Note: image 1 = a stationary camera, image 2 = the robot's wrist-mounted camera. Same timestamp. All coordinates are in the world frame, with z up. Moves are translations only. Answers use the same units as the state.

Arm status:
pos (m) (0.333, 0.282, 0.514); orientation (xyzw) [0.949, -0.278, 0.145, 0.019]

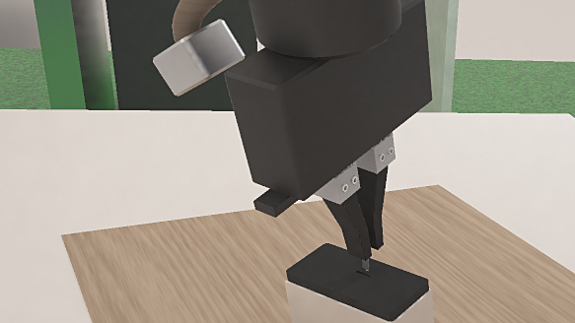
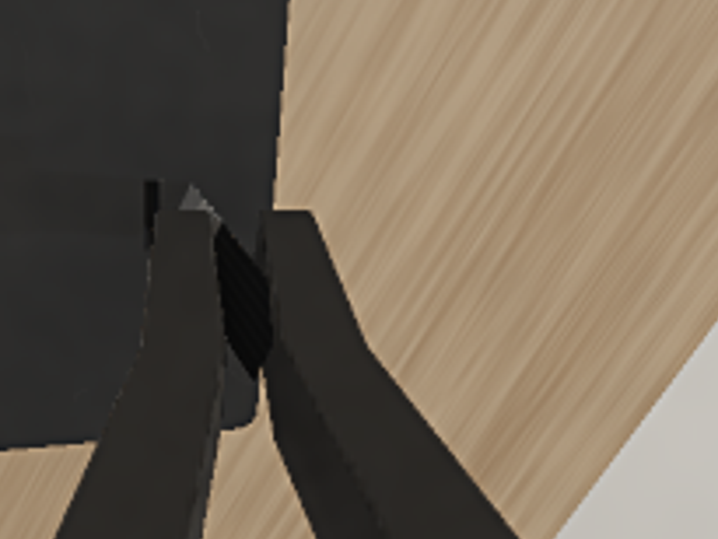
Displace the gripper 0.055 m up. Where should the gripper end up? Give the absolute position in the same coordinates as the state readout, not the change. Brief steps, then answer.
Now at (0.333, 0.282, 0.514)
Move by (0.000, 0.000, 0.055)
x: 0.333 + 0.000 = 0.333
y: 0.282 + 0.000 = 0.282
z: 0.514 + 0.055 = 0.569
Answer: (0.333, 0.282, 0.569)
